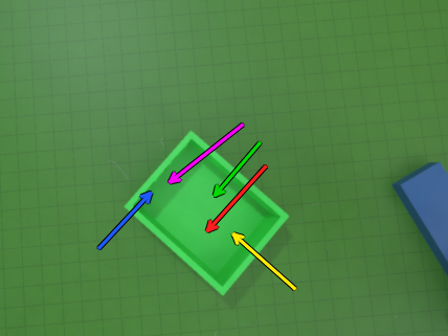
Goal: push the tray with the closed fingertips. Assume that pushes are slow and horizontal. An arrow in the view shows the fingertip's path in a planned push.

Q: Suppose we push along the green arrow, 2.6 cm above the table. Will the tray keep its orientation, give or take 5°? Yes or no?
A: Yes
